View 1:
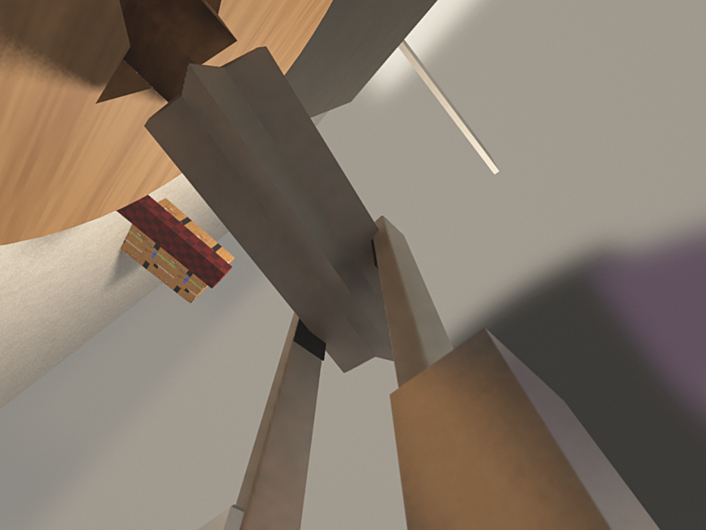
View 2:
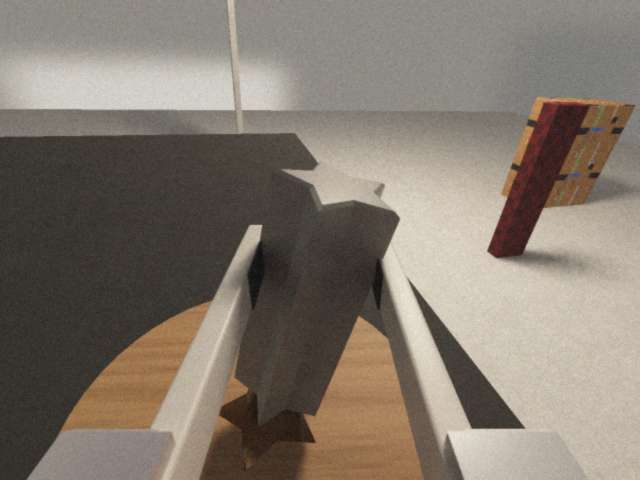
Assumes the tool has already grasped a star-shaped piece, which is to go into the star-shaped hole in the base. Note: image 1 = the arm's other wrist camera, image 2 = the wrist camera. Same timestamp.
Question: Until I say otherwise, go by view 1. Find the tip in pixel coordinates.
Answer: (208, 89)
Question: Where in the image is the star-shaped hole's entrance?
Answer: (177, 44)
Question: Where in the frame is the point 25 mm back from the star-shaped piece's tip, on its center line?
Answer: (259, 161)
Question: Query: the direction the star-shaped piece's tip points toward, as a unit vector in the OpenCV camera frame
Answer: [-0.53, -0.79, -0.31]
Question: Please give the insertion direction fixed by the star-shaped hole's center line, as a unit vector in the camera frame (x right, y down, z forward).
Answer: [-0.69, -0.68, -0.25]
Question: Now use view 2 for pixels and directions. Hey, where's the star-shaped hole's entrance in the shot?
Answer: (269, 409)
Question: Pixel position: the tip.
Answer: (279, 386)
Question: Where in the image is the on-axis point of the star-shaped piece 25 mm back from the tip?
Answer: (289, 352)
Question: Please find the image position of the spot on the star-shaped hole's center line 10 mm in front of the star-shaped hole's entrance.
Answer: (268, 397)
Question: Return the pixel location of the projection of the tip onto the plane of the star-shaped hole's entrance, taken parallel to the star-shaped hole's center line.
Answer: (279, 398)
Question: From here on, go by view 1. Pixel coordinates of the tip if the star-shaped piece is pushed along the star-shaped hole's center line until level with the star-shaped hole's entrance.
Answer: (181, 62)
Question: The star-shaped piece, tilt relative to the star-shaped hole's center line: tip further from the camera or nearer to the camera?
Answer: nearer
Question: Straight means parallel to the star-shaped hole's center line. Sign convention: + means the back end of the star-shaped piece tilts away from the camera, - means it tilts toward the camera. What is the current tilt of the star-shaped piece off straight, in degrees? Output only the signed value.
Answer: +3
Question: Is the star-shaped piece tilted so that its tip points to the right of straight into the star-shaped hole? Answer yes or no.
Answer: yes
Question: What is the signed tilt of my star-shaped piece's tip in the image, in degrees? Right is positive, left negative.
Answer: 11°
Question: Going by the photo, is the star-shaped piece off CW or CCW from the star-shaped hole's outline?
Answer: It's off 4° CW.
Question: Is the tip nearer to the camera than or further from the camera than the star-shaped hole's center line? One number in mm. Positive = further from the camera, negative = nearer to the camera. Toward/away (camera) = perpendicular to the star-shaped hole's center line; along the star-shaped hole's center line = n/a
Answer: 7
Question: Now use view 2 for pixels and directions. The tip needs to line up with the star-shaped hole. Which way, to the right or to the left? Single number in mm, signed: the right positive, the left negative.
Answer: -5
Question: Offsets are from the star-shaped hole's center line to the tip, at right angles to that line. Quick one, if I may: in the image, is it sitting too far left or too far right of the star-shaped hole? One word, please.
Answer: right
